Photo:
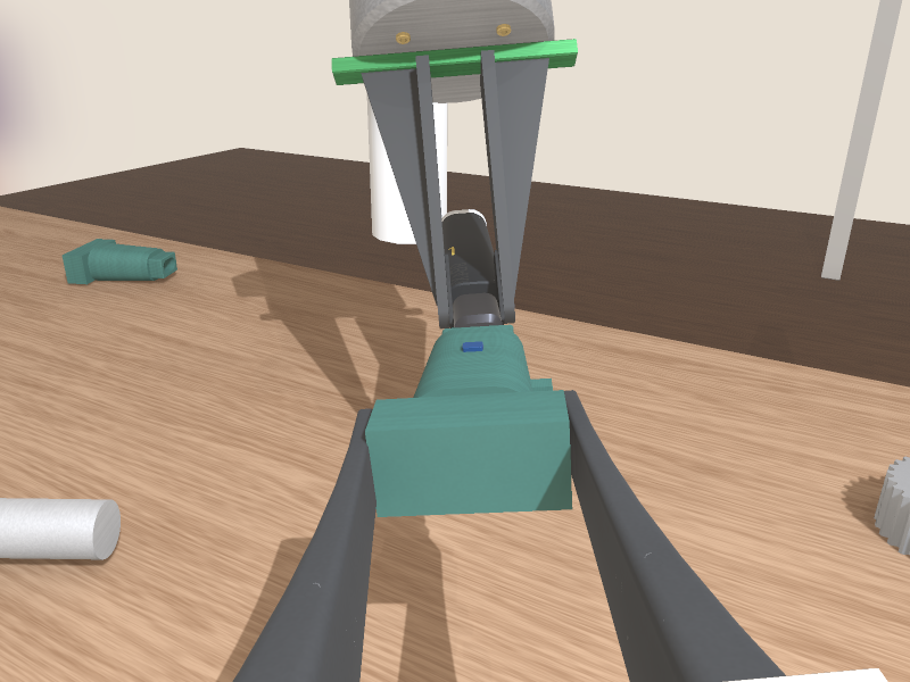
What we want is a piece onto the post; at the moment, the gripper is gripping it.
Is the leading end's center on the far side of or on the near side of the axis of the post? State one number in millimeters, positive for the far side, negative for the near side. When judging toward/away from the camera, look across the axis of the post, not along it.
-1.9
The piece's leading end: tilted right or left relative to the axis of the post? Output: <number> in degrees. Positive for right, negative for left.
5
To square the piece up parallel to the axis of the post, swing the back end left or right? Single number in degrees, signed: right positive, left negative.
5
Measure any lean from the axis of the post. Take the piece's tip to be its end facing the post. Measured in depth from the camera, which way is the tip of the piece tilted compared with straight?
Away from the camera
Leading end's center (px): (479, 348)
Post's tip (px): (478, 329)
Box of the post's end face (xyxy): [461, 322, 496, 337]
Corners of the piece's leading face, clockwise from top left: (442, 328), (513, 324), (516, 368), (446, 372)
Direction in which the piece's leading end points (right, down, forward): [0.06, -0.36, 0.93]
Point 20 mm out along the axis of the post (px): (482, 356)
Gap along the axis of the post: 18.7 mm
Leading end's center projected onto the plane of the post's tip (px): (475, 324)
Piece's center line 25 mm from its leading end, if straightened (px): (485, 387)
